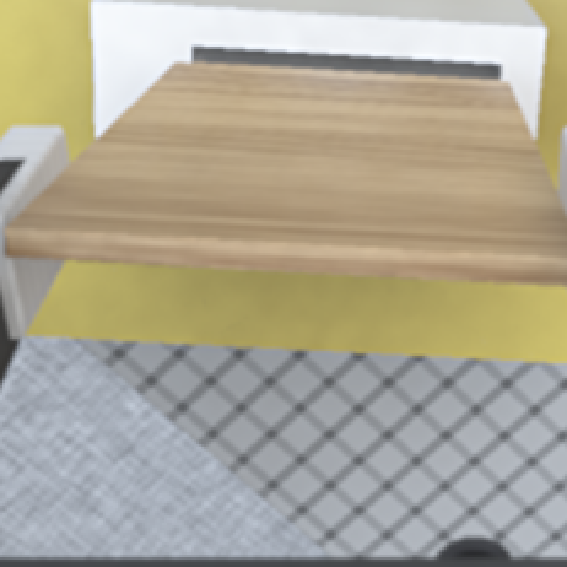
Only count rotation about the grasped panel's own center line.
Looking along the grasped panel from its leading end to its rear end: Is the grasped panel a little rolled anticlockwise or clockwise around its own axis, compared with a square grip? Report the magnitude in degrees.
anticlockwise, 4 degrees
